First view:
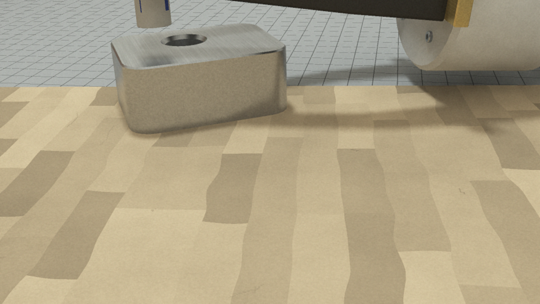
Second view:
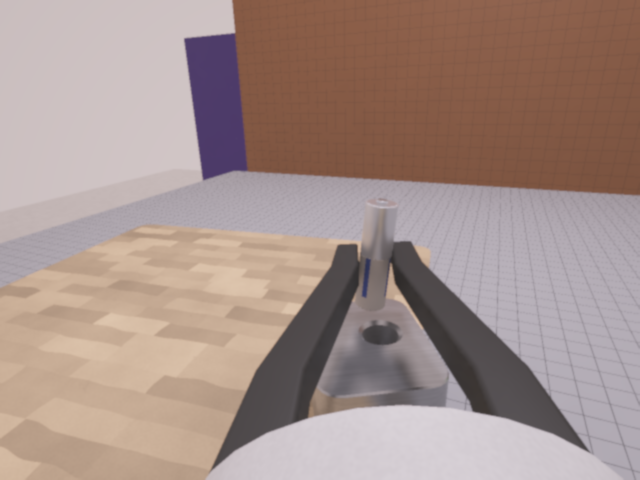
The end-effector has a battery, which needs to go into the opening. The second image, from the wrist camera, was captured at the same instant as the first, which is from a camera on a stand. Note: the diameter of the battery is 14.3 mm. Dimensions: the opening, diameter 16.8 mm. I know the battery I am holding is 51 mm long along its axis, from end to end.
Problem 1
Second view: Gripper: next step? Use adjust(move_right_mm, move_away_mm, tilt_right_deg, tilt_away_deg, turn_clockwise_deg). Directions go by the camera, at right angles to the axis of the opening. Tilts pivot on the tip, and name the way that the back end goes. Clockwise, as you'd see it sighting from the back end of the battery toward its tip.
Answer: adjust(5.3, -11.3, -5, -1, 0)

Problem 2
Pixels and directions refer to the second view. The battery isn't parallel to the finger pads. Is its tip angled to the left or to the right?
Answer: Left
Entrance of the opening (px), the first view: [184, 40]
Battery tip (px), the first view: [154, 25]
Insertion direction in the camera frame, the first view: [0.03, 0.91, 0.41]
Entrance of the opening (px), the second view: [380, 331]
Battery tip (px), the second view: [369, 303]
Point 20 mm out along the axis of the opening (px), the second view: [381, 293]
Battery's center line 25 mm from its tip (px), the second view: [375, 255]
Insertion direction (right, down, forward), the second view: [0.03, 0.94, 0.35]
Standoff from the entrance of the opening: 8 mm
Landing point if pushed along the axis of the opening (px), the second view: [369, 318]
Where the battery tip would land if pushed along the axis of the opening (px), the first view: [156, 44]

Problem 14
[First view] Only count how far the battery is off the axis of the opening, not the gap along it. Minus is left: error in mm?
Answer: -12 mm

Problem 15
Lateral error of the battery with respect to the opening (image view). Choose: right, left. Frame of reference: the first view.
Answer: Left
